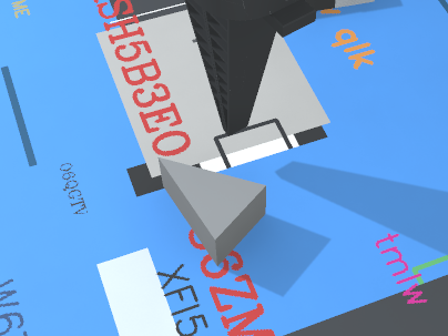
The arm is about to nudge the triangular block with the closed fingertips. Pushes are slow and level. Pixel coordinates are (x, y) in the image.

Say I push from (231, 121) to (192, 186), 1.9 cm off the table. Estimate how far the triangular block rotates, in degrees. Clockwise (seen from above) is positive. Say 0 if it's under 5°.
-28
